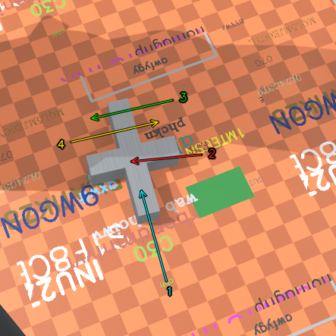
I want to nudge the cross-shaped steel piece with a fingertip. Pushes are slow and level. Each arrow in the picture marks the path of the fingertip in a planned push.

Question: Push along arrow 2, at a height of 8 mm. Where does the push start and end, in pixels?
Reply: From [201, 154] to [131, 161]

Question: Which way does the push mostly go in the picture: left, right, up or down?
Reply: left

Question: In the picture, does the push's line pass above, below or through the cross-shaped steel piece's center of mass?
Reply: Through it

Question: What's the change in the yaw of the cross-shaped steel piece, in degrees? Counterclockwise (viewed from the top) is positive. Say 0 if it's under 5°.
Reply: 0
